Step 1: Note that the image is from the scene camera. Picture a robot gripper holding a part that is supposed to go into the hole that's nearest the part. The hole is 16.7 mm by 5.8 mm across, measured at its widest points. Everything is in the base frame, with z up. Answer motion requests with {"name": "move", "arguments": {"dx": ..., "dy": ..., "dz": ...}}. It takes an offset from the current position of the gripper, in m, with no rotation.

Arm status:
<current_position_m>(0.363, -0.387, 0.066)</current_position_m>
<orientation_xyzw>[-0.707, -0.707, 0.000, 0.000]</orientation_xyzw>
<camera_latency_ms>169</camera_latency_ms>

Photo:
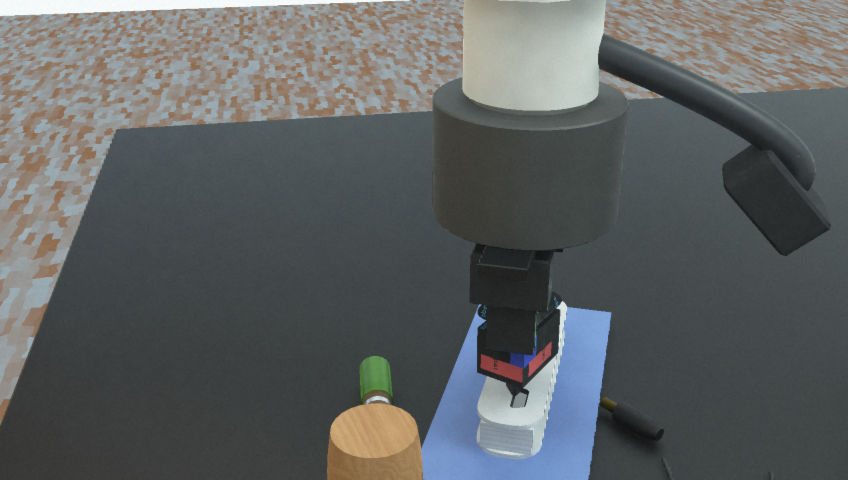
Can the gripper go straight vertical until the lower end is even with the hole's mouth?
{"name": "move", "arguments": {"dx": 0.000, "dy": 0.000, "dz": -0.001}}

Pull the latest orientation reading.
[-0.707, -0.707, 0.000, 0.000]
